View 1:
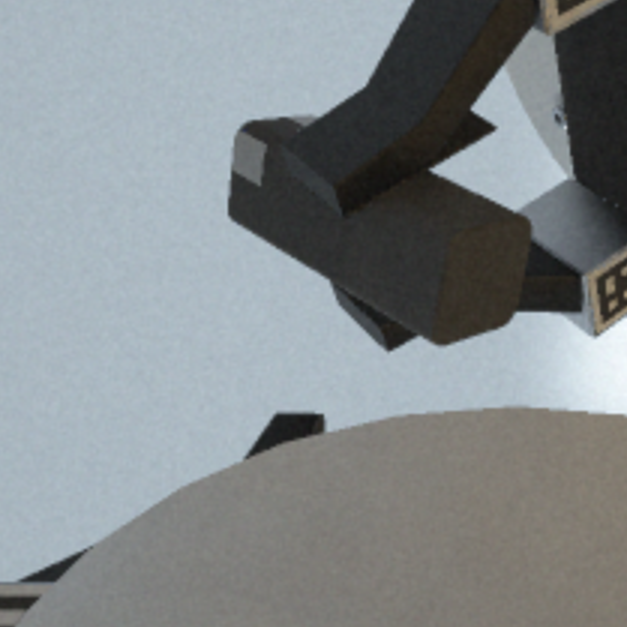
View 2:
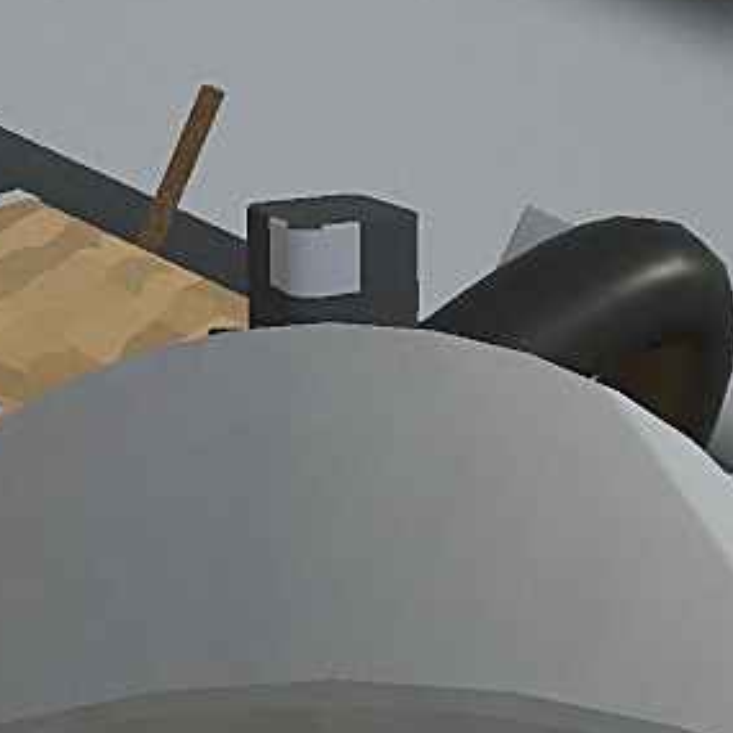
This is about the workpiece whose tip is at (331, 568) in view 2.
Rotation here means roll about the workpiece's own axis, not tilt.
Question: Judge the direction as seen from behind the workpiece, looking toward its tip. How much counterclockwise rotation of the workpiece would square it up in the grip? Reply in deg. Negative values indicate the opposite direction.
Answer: -28
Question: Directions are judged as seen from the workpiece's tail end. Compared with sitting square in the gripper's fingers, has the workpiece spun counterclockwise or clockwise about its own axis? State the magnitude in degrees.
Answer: counterclockwise, 28°
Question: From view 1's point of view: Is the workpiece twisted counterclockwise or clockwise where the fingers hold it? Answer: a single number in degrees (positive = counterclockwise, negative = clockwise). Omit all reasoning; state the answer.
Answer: -28
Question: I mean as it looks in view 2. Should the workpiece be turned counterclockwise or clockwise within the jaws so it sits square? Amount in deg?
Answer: clockwise, 28°
